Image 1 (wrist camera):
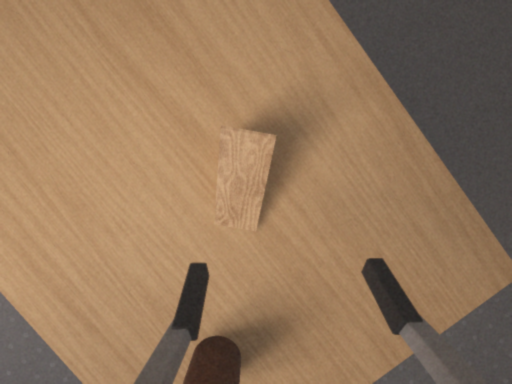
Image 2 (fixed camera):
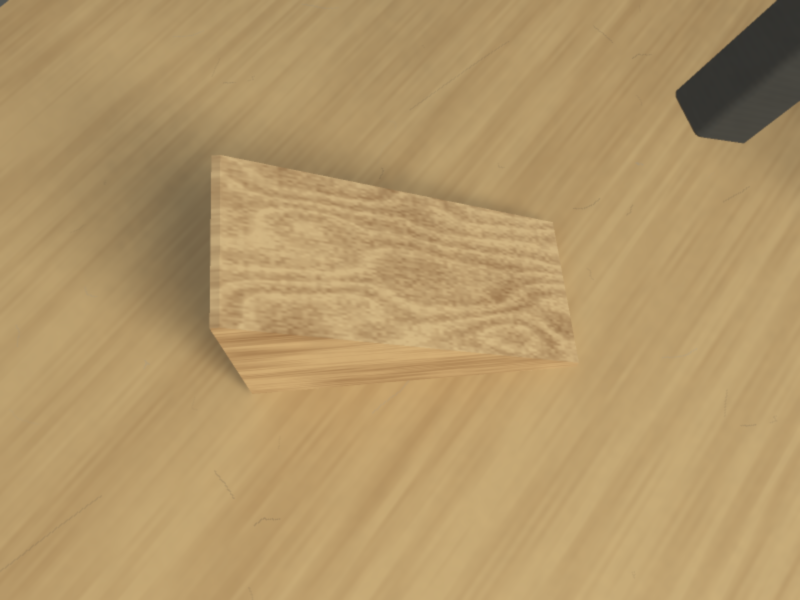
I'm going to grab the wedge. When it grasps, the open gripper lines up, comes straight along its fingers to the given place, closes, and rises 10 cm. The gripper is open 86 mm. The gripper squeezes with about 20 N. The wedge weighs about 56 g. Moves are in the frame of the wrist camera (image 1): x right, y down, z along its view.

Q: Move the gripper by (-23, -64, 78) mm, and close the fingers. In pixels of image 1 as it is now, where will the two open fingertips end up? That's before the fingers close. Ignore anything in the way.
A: (202, 169) and (295, 167)

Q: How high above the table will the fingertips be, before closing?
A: 12 mm

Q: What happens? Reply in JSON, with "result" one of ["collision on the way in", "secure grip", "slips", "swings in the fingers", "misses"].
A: {"result": "secure grip"}

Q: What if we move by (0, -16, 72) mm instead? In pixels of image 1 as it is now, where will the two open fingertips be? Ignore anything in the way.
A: (226, 221) and (322, 219)

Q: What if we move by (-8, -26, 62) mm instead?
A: (215, 211) and (316, 209)

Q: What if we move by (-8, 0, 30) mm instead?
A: (207, 253) and (330, 250)

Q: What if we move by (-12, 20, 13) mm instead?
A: (193, 294) and (333, 290)

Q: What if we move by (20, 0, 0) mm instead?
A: (244, 269) and (398, 265)

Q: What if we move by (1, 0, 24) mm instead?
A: (217, 255) and (345, 252)

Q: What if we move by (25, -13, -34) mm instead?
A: (252, 268) and (470, 262)
